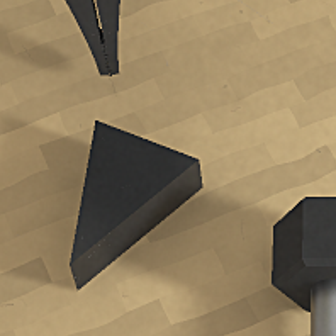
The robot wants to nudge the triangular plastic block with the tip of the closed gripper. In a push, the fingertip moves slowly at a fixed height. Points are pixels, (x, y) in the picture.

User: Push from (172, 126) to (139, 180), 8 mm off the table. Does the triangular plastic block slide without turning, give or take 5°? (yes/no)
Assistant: yes
